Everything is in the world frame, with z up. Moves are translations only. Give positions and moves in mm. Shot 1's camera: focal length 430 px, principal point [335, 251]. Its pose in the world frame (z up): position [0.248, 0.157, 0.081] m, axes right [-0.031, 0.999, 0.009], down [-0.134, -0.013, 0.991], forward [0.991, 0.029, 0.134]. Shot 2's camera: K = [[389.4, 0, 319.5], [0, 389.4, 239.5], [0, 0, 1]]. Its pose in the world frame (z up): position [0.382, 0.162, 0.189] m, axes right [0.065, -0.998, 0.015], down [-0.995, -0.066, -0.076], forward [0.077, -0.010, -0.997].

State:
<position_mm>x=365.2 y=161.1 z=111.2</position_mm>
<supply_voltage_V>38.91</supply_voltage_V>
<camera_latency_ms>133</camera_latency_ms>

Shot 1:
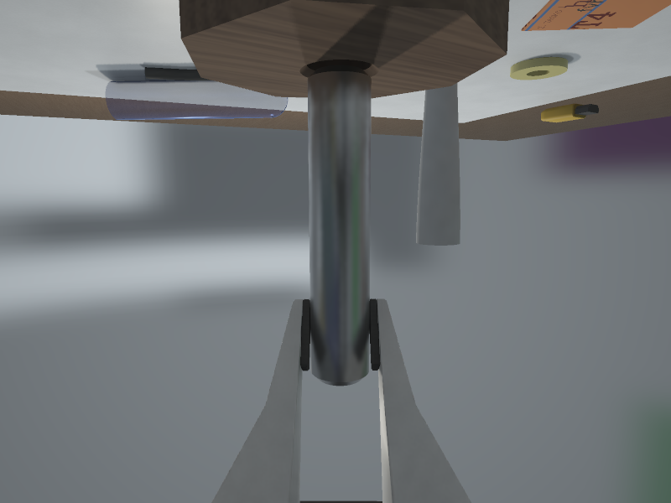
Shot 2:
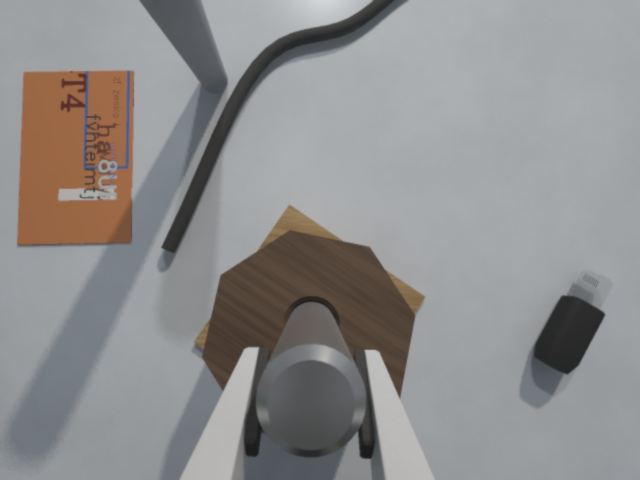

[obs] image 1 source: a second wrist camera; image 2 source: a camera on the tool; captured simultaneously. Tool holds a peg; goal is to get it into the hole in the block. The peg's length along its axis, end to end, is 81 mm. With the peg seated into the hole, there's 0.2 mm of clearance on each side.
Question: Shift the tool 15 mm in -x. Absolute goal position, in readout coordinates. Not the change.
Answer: x=350.2 y=161.1 z=111.2

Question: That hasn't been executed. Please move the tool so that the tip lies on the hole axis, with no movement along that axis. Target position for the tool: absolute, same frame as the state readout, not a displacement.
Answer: x=365.3 y=161.1 z=111.2
